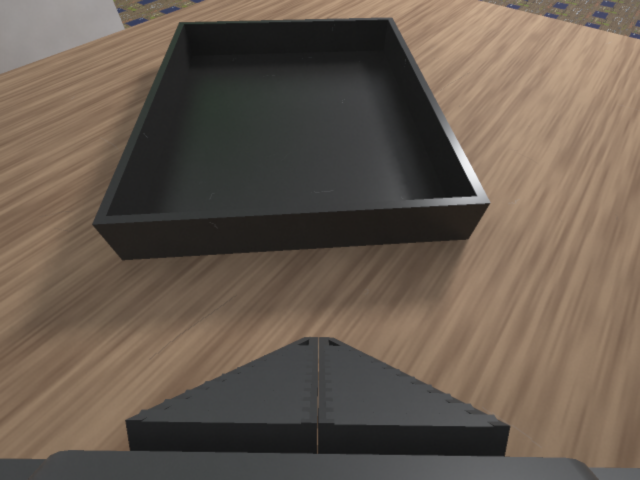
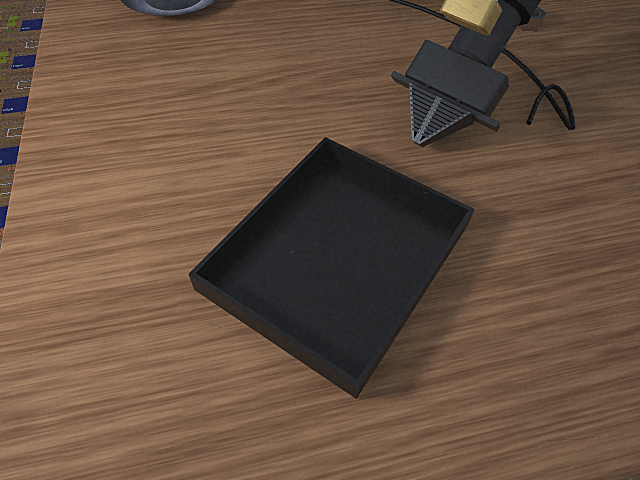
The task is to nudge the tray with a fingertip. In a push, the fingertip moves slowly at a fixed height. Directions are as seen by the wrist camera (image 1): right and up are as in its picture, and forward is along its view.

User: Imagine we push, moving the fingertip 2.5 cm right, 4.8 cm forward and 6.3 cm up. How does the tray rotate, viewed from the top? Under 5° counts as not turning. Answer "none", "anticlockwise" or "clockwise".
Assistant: anticlockwise

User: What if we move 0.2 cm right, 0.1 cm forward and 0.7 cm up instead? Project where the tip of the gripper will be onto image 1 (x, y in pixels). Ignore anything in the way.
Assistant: [324, 334]

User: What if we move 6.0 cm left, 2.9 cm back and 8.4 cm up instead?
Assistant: [61, 40]

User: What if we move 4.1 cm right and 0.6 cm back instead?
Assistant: [453, 363]

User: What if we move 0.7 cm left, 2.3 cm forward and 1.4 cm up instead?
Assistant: [300, 298]
